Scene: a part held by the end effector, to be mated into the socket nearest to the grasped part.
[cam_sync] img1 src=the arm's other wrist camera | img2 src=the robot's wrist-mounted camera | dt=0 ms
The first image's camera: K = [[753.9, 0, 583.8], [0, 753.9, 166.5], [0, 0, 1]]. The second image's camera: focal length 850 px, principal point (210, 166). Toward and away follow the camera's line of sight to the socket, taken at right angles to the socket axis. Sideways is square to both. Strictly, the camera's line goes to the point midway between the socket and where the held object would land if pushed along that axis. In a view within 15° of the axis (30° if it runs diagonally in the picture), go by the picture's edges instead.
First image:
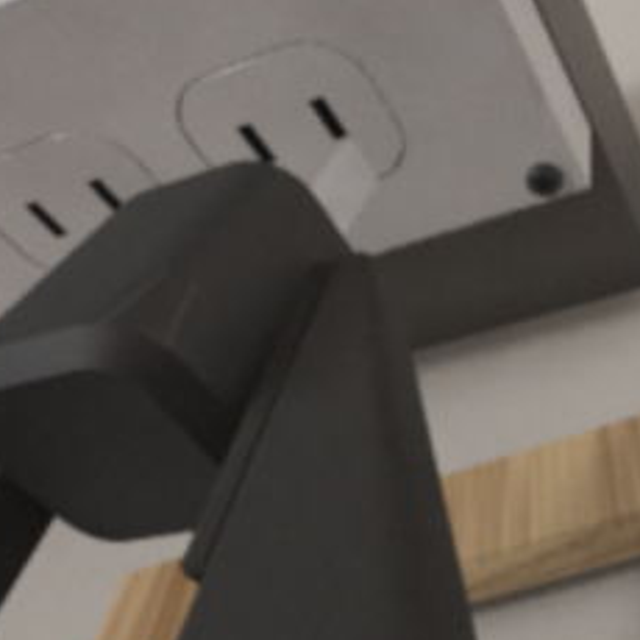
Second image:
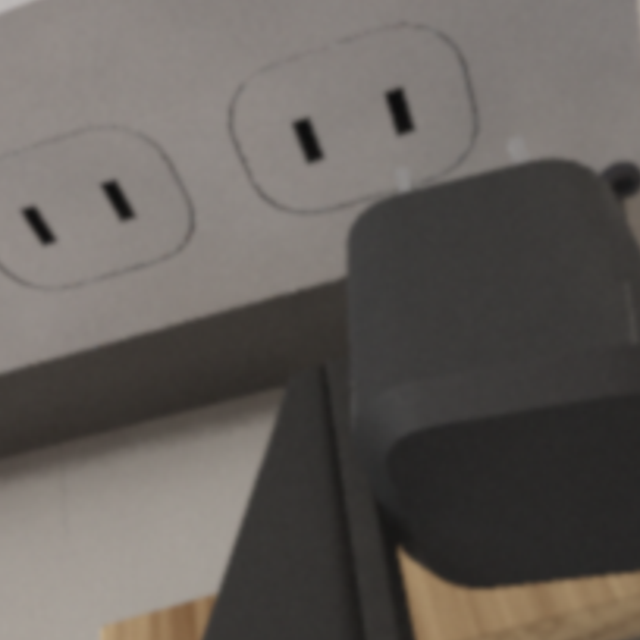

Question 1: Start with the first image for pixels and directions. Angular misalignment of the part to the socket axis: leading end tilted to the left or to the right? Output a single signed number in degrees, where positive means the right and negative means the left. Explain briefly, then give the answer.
Leading end at (321, 173)
30 mm back along its center line: (195, 341)
If it were straight, that would be at (232, 351)
The difference has a component of 38.2 px to the left
At about 10.91 px/mm, that's 38.2 / 10.91 = 3.5 mm
Its back end leans asin(3.5 / 30) = 7° that way, so its leading end points to the right
Answer: 7

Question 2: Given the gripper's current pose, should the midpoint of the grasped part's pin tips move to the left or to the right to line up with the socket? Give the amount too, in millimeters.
Left, 6.0 mm

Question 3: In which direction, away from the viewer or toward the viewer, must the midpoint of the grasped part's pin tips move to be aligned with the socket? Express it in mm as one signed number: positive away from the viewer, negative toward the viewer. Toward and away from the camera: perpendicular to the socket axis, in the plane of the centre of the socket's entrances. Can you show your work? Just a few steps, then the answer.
The first image: leading end at (321, 173), socket at (292, 131)
The second image: leading end at (463, 173), socket at (353, 126)
Let g be the gap along the axis, d the offset away from the first image's camera, and s the offset to the right in the first image
s ≈ 6.0 mm
In the first image it looks 3.0 mm out along the axis: 0.61 g + 0.79 d - 0.03 s = 3.0
In the second image it looks 10.7 mm across the axis (right is positive): -0.78 d + 0.63 s = 10.7
Solving: g = 16.7 mm, d = -8.9 mm
Answer: 8.9
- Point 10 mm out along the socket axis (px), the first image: (269, 169)
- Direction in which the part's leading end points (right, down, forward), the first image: [0.11, -0.53, 0.84]
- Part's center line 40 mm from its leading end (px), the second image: (534, 458)
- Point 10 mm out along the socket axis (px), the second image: (364, 169)
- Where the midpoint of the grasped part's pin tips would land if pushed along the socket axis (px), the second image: (432, 100)
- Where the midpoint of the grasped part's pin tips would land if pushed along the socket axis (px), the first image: (353, 108)

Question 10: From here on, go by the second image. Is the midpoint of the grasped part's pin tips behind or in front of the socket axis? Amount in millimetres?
0.0 mm
